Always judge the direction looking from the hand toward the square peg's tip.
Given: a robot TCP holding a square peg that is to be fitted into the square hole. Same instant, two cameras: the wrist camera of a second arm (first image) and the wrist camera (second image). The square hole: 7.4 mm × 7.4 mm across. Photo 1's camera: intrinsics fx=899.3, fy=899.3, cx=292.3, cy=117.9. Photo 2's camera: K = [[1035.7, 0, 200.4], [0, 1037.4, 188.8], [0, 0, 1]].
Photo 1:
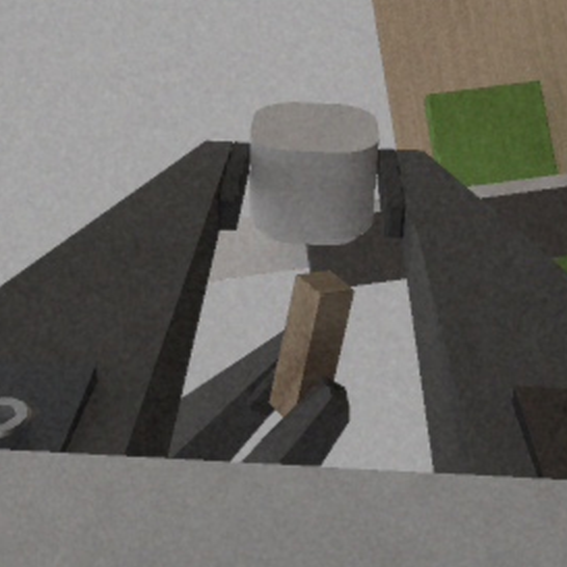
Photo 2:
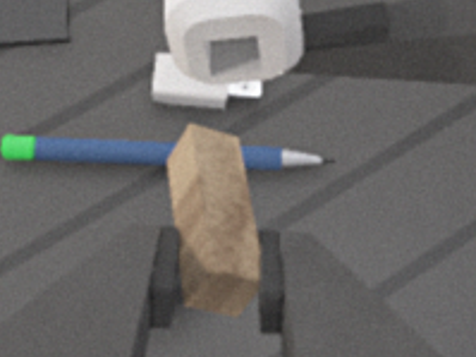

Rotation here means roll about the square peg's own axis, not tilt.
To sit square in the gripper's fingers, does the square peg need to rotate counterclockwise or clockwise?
Counterclockwise
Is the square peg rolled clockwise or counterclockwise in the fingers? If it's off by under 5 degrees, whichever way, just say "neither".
Clockwise
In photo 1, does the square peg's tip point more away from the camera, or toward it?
Toward
